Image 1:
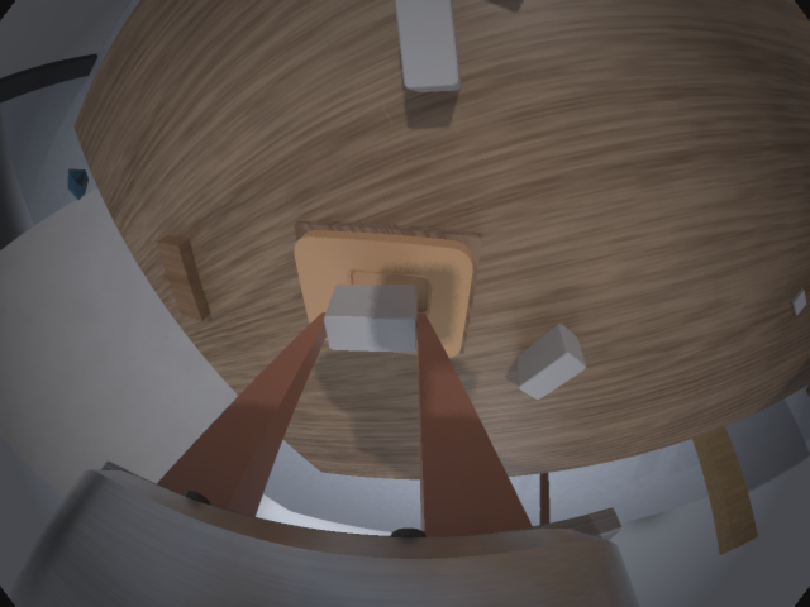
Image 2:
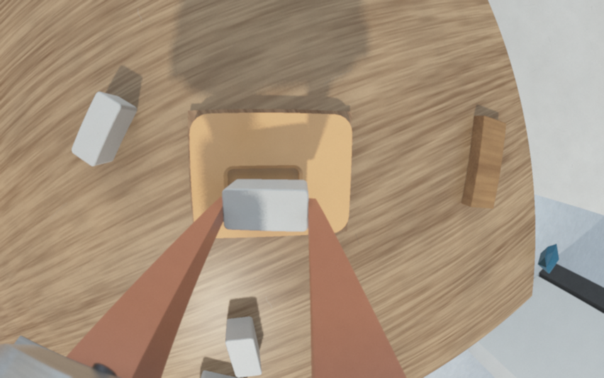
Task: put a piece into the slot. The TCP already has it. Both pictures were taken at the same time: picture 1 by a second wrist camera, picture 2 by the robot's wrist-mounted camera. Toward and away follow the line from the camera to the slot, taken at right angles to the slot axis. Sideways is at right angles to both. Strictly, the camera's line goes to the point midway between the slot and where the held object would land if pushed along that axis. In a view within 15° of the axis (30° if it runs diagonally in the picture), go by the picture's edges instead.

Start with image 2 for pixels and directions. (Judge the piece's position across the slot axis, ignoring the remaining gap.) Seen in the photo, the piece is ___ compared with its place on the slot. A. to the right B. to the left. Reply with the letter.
A

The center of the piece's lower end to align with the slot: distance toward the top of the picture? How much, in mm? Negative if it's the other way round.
3

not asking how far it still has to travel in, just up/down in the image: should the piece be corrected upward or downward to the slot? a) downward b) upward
b

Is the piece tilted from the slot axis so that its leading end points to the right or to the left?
right

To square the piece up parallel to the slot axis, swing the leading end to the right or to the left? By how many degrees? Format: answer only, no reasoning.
11° left
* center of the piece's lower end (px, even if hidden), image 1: [376, 300]
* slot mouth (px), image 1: [388, 293]
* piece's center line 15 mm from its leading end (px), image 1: [373, 319]
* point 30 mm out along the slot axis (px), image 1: [372, 329]
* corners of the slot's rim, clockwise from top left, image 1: [348, 271], [428, 280], [426, 315], [352, 305]
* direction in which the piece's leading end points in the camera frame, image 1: [0.02, -0.58, 0.81]
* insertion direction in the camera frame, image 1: [0.20, -0.58, 0.79]
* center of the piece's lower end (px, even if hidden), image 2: [270, 197]
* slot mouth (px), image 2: [263, 188]
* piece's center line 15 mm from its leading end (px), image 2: [267, 204]
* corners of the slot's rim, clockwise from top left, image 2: [226, 169], [299, 168], [299, 205], [228, 207]
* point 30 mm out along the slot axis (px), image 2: [267, 199]
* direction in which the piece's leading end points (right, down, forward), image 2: [0.02, -0.20, 0.98]
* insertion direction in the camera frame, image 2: [-0.17, -0.19, 0.97]
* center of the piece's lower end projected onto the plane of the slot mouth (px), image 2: [269, 193]
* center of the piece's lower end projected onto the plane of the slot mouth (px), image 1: [382, 288]

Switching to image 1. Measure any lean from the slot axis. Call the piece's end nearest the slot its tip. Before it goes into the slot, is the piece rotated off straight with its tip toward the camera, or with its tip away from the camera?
It's rotated with its tip away from the camera.

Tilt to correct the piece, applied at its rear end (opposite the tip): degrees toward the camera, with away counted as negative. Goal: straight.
-5°
